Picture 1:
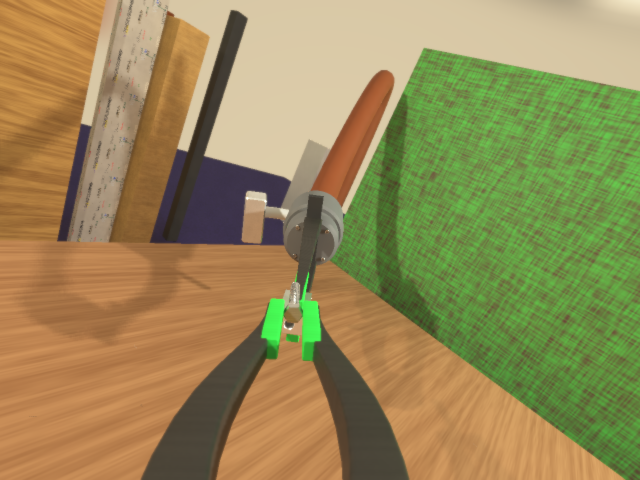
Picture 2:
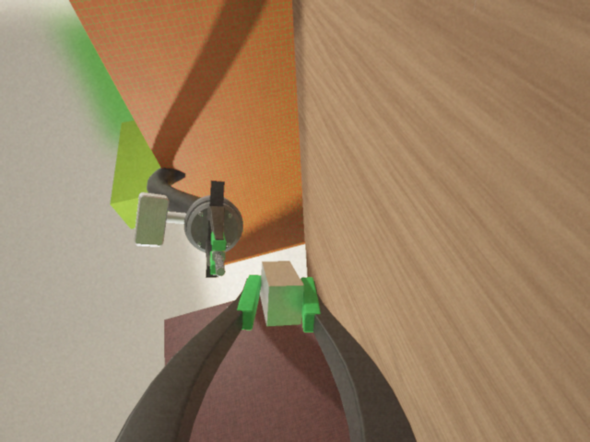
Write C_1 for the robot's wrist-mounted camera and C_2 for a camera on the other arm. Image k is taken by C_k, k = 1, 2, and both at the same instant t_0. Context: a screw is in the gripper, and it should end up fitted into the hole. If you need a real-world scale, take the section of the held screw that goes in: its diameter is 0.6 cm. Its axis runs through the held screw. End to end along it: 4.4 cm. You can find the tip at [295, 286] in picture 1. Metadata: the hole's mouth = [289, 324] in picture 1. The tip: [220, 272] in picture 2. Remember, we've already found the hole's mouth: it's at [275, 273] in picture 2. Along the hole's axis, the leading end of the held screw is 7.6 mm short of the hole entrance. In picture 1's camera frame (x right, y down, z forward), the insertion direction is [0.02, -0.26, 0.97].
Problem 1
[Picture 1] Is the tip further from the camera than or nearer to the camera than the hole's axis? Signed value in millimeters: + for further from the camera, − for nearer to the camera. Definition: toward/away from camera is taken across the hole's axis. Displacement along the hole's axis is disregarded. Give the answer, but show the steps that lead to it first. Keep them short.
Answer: Picture 1: tip at [295, 286], hole at [289, 324]
Picture 2: tip at [220, 272], hole at [275, 273]
Let g be the gap along the axis, d the offset away from picture 1's camera, and s the offset to the right in picture 1
s ≈ -2.8 mm
In picture 1 it looks -24.2 mm out along the axis: 0.5 g + 0.86 d + 0.01 s = -24.2
In picture 2 it looks -30.6 mm across the axis (right is positive): 0.97 d - 0.26 s = -30.6
Solving: g = 7.2 mm, d = -32.3 mm
Final answer: -32.3

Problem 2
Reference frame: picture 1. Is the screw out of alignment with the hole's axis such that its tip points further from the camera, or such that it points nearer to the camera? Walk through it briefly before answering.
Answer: If it were straight, the screw would be seen about 24° from end-on
It's seen about 20° from end-on
Its back end leans 24 - 20 = 4° nearer to the camera, so its tip points further from the camera
Final answer: further

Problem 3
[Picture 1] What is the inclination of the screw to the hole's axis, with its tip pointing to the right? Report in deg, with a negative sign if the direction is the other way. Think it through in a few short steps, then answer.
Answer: Tip at [295, 286]
30 mm back along its center line: [293, 304]
If it were straight, that would be at [289, 307]
The difference has a component of 3.8 px to the right
At about 1.8 px/mm, that's 3.8 / 1.8 = 2.1 mm
Its back end leans asin(2.1 / 30) = 4° that way, so its tip points to the left
Final answer: -4

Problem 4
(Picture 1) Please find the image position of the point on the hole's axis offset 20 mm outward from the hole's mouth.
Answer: [284, 340]

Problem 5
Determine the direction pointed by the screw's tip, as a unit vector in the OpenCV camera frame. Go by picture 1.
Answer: [-0.07, -0.20, 0.98]

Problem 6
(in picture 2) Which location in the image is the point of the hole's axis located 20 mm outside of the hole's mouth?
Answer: [271, 262]

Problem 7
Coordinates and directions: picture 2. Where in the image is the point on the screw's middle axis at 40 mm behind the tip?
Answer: [218, 256]

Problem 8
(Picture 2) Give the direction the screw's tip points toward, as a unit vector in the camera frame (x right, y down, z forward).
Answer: [0.29, 0.13, -0.95]

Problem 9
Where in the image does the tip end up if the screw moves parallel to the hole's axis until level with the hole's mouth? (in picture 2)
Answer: [220, 277]

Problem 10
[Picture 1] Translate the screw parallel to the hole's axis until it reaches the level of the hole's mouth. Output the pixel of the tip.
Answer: [296, 281]

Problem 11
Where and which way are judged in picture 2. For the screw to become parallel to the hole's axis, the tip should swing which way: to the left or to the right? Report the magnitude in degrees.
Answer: left, 5 deg

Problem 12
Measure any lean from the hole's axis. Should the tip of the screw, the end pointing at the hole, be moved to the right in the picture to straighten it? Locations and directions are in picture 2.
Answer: No

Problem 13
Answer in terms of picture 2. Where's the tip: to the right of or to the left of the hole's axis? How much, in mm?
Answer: left, 32.3 mm

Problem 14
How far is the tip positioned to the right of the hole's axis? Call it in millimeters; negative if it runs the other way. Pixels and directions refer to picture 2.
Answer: -32.3
